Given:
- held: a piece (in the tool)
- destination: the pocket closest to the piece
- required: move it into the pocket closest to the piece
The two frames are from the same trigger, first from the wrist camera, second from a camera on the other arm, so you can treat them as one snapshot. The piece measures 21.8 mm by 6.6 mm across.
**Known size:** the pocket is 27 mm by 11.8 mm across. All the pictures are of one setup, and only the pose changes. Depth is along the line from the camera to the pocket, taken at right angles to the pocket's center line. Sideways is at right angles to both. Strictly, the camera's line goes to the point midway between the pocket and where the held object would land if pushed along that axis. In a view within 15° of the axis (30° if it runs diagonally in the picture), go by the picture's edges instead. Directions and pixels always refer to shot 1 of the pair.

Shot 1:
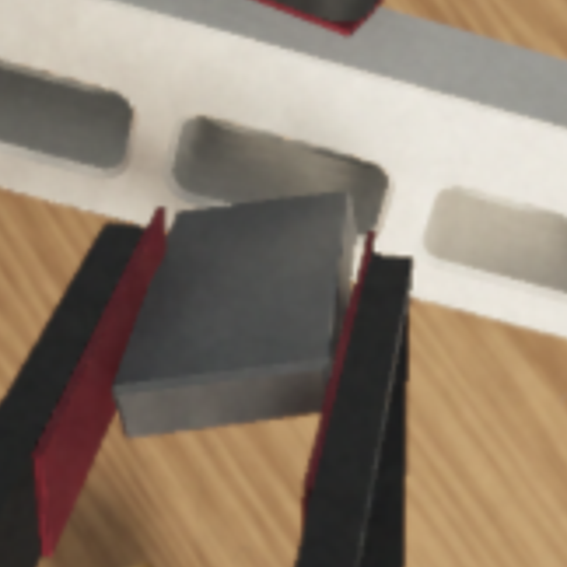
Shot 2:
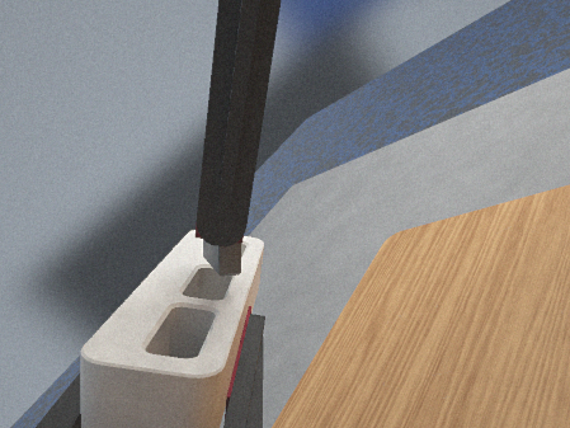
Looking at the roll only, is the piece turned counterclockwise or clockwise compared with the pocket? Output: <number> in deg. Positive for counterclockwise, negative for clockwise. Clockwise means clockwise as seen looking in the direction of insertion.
+22.9
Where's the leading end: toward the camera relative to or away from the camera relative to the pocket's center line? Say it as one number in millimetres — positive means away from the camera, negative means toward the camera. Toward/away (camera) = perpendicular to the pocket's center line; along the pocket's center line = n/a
+2.9
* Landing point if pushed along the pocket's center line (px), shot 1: (275, 200)

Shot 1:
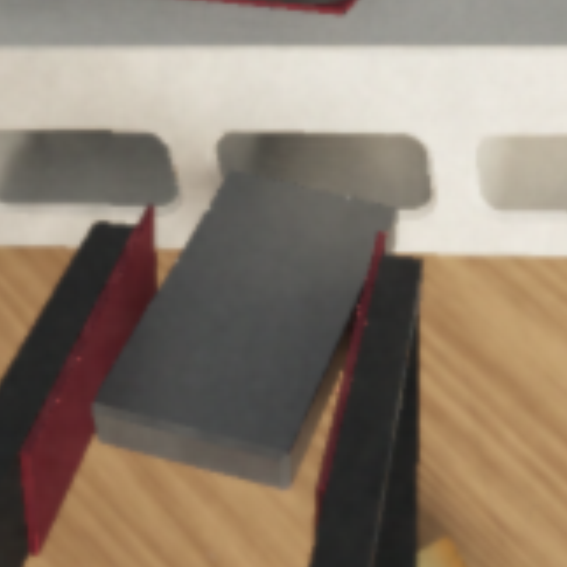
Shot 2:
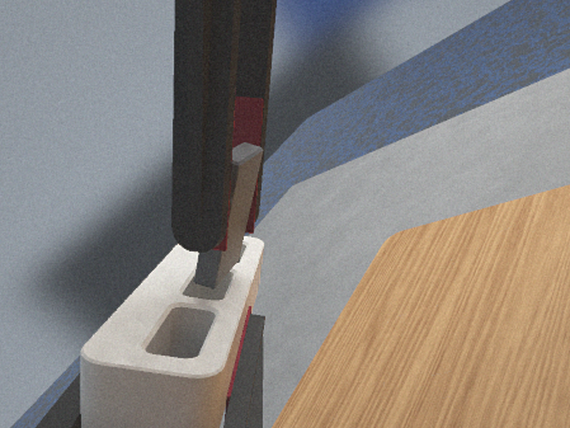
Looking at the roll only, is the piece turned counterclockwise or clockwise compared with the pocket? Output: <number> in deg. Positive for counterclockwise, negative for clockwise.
-9.6
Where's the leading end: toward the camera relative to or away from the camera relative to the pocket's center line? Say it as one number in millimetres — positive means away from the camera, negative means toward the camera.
+1.9
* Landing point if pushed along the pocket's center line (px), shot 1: (321, 188)

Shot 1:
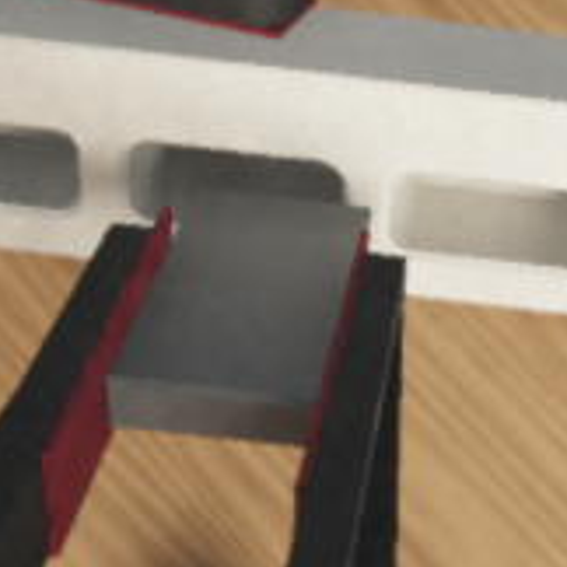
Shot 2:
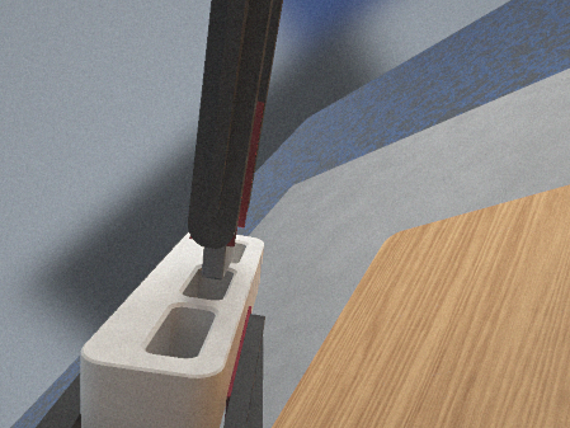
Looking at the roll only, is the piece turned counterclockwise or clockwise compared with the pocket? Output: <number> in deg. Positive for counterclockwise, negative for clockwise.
0.0
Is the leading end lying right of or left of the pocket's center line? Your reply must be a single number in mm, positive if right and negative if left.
+7.0
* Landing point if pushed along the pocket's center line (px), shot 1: (288, 208)

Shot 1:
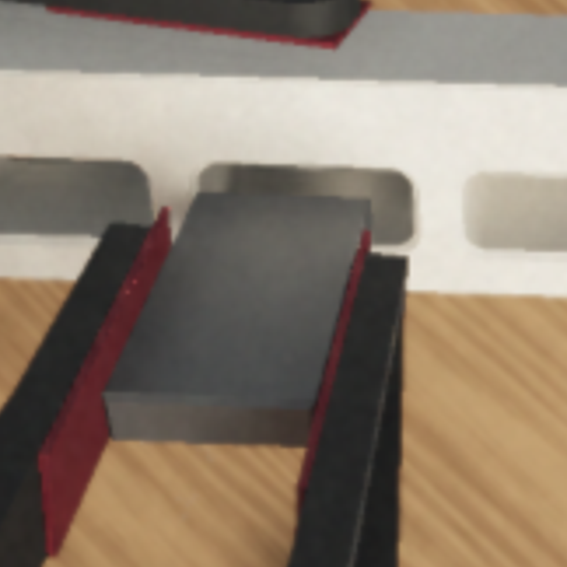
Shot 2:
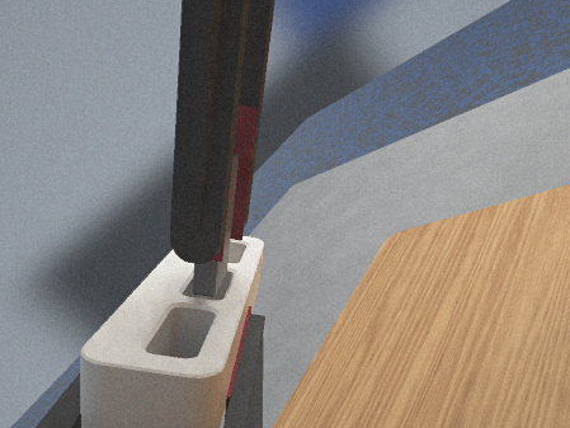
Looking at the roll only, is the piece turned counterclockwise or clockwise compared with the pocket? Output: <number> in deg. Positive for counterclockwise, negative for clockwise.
0.0
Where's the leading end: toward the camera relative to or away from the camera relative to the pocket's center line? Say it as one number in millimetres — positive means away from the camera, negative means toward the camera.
+1.4
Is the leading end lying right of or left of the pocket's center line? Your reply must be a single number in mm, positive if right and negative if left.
-2.1
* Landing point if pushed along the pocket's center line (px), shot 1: (286, 213)
